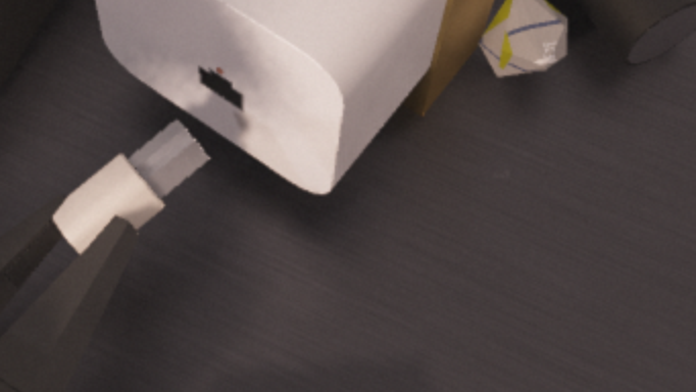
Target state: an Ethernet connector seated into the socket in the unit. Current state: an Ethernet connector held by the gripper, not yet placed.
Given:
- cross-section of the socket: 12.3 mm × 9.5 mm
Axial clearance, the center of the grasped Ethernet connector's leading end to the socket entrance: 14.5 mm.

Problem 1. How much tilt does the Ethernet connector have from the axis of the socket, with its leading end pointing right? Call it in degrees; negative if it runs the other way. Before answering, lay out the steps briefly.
Leading end at (193, 138)
30 mm back along its center line: (93, 220)
If it were straight, that would be at (111, 232)
The difference has a component of 21.8 px left
At about 4.35 px/mm, that's 21.8 / 4.35 = 5.0 mm
Its rear end leans asin(5.0 / 30) = 10° that way, so its leading end points right
So: 10

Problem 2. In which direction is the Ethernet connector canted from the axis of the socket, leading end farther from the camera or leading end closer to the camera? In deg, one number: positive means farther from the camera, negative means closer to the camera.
-17

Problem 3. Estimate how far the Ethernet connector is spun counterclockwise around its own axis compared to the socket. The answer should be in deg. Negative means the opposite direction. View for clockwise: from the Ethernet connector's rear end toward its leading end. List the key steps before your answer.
Across its leading end, its midline runs from (183, 126) to (202, 150)
Matched to the socket, that would run from (189, 132) to (196, 144)
So it's rolled about 34° counterclockwise
So: 34

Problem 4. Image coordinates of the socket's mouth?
(221, 88)

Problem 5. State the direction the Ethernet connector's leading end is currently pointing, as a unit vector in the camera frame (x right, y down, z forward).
[0.77, -0.63, 0.03]

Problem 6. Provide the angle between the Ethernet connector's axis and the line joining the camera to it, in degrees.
87

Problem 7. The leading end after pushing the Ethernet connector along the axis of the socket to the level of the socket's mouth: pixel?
(230, 95)
